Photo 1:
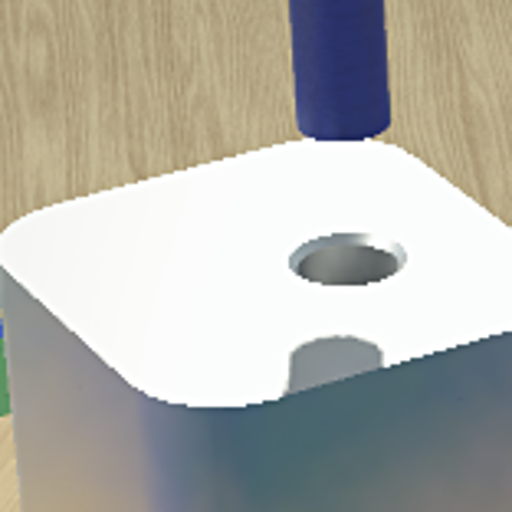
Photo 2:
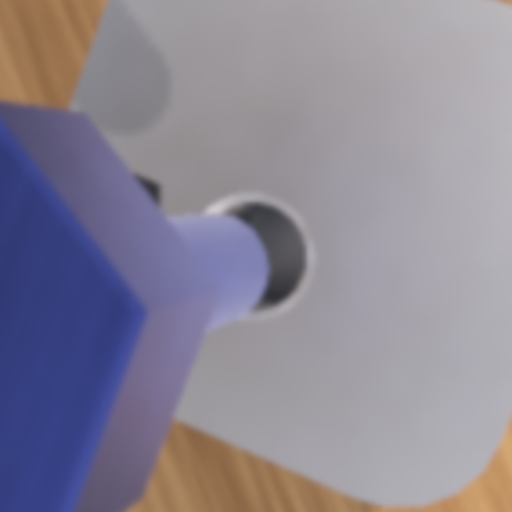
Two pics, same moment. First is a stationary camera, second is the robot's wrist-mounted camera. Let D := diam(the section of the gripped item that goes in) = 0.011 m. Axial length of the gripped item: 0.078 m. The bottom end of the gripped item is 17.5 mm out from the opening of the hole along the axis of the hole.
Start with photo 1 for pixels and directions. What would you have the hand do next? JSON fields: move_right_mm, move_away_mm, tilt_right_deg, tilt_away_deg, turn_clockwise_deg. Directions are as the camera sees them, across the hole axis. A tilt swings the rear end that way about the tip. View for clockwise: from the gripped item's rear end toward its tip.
{"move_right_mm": -0.3, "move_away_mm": 0.0, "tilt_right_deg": 1, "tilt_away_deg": 0, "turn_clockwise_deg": 0}
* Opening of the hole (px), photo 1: (347, 259)
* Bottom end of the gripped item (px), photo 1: (343, 122)
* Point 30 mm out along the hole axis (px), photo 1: (336, 22)
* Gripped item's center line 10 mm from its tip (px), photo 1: (338, 42)
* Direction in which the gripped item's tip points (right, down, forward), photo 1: [0.03, 0.83, 0.55]
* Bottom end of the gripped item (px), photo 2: (213, 268)
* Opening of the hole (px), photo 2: (250, 257)
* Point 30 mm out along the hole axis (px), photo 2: (186, 274)
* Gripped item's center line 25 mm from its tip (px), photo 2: (150, 284)
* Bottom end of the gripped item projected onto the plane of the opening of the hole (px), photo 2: (248, 259)
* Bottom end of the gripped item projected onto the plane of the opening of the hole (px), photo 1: (350, 259)
